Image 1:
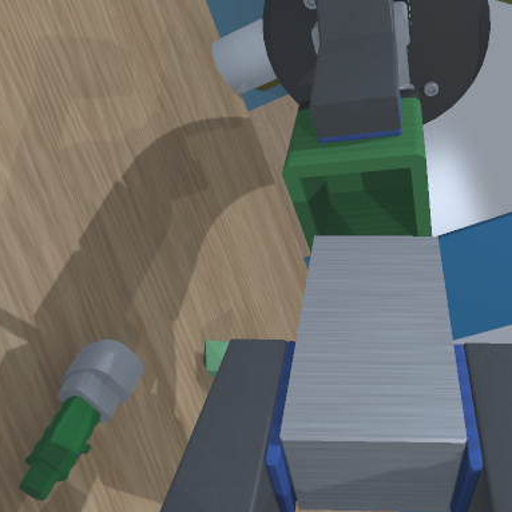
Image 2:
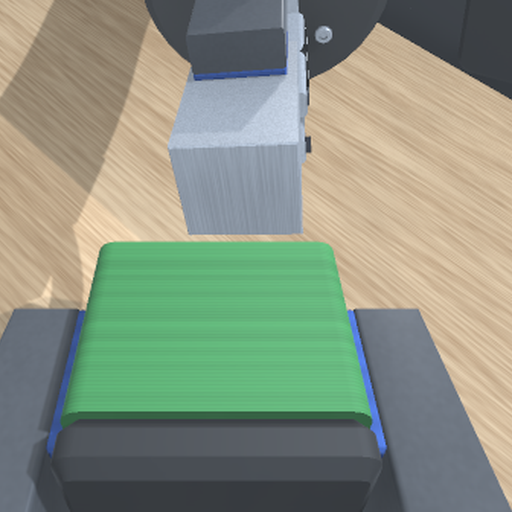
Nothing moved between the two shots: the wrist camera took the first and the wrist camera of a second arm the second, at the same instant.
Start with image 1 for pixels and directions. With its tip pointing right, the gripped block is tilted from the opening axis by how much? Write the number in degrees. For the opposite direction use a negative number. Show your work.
Tip at [376, 277]
30 mm back along its center line: [373, 469]
If it were straight, that would be at [372, 479]
The difference has a component of 0.6 px right
At about 8.46 px/mm, that's 0.6 / 8.46 = 0.1 mm
Its tail end leans asin(0.1 / 30) = 0° that way
Answer: 0
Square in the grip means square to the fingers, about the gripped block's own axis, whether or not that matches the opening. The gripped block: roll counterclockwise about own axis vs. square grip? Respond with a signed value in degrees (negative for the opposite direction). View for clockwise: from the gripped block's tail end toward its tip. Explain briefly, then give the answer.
Across its tip, its midline runs from [319, 277] to [433, 277]
Square in the fingers, that would run from [319, 276] to [433, 278]
So it's rolled about 1° counterclockwise
Answer: 1
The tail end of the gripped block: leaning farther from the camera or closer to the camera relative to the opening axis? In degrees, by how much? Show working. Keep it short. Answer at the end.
Tip at [376, 277]
30 mm back along its center line: [373, 469]
If it were straight, that would be at [372, 479]
The difference has a component of 8.8 px closer to the camera
At about 2.59 px/mm, that's 8.8 / 2.59 = 3.4 mm
Its tail end leans asin(3.4 / 30) = 7° that way, so its tip points farther from the camera
Answer: Closer, 7°
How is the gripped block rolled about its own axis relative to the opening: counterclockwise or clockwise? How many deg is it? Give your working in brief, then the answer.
Across its tip, its midline runs from [319, 277] to [433, 277]
Matched to the opening, that would run from [320, 282] to [433, 272]
So it's rolled about 8° clockwise
Answer: Clockwise, 8°
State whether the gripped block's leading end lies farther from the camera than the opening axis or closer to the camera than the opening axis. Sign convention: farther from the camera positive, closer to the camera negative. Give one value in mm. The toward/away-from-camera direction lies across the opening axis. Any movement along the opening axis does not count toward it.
-4.0
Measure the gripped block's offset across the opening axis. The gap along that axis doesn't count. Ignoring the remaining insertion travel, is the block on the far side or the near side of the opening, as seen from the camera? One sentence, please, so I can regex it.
It is on the near side.
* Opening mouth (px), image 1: [362, 212]
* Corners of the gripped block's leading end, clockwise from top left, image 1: [314, 234], [437, 235], [429, 314], [323, 313]
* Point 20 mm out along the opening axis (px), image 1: [358, 295]
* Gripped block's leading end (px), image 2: [238, 193]
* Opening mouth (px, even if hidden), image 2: [216, 313]
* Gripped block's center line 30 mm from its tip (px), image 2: [250, 89]
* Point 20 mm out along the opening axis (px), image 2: [216, 206]
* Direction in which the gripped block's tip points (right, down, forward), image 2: [-0.11, 0.62, -0.78]
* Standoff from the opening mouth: 19.1 mm
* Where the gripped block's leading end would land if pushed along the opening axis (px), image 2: [243, 296]
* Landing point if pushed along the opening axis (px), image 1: [377, 198]
